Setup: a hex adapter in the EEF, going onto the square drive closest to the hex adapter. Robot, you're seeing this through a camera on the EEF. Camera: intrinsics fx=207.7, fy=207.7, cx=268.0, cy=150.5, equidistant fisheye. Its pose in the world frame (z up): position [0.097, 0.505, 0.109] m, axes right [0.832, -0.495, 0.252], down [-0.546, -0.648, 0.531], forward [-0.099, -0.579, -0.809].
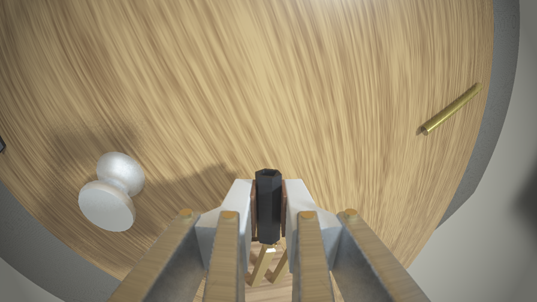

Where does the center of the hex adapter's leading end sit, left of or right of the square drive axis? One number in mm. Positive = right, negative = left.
-2.4

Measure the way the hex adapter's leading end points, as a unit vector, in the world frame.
[-0.55, -0.78, 0.29]

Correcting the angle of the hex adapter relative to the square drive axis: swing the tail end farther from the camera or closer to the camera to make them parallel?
Closer

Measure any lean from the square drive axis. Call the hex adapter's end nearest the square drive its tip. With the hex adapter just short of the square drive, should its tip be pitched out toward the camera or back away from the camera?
Back away from the camera

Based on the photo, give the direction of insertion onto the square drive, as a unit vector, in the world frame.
[-0.68, -0.73, 0.00]

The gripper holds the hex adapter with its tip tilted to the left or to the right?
The tip is tilted to the right.

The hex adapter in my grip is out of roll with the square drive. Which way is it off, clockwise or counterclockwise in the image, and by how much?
Clockwise, by 31°.

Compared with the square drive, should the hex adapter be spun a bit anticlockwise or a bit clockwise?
anticlockwise

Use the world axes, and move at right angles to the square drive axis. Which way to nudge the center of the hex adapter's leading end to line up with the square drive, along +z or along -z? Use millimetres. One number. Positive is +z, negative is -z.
1.1

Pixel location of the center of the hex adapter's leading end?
(268, 238)

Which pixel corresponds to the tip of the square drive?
(269, 246)

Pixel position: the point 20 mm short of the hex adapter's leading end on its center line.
(268, 207)

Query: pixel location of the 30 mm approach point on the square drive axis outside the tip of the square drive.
(283, 210)

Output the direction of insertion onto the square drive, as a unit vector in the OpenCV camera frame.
[-0.21, 0.85, 0.49]

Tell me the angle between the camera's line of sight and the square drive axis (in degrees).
36

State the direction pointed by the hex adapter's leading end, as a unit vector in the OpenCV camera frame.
[0.00, 0.96, 0.27]

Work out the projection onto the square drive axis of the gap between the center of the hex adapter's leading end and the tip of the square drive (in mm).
6.7

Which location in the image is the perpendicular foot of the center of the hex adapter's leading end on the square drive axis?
(272, 239)

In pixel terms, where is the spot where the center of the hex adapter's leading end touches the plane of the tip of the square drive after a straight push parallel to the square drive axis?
(265, 244)
